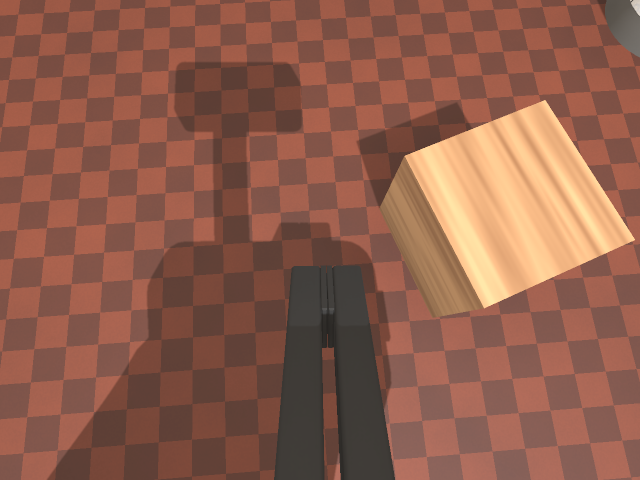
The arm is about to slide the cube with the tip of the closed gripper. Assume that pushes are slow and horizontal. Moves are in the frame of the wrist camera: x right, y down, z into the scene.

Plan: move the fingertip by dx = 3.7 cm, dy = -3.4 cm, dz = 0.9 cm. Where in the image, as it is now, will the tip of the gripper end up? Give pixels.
(429, 185)

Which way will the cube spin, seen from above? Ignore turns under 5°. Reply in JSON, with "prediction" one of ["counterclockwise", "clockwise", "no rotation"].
{"prediction": "clockwise"}

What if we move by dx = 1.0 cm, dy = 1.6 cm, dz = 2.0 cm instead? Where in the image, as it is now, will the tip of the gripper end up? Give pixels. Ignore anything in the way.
(350, 320)
